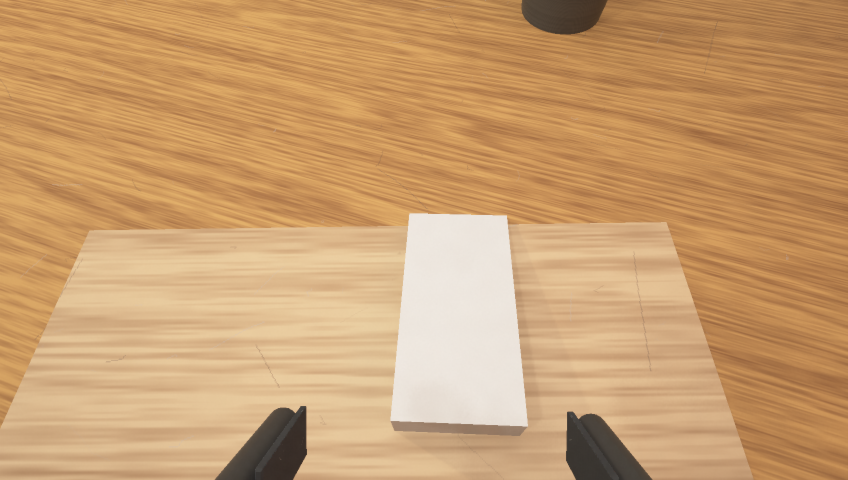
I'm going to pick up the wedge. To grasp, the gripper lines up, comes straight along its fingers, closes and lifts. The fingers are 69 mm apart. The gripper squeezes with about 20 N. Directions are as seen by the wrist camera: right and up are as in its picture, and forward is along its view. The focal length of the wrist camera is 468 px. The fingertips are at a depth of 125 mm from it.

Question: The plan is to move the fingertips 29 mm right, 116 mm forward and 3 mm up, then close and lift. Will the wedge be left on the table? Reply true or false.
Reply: true

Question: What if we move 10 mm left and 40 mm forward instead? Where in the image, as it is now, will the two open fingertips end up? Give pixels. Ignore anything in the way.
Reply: (307, 384) and (502, 387)
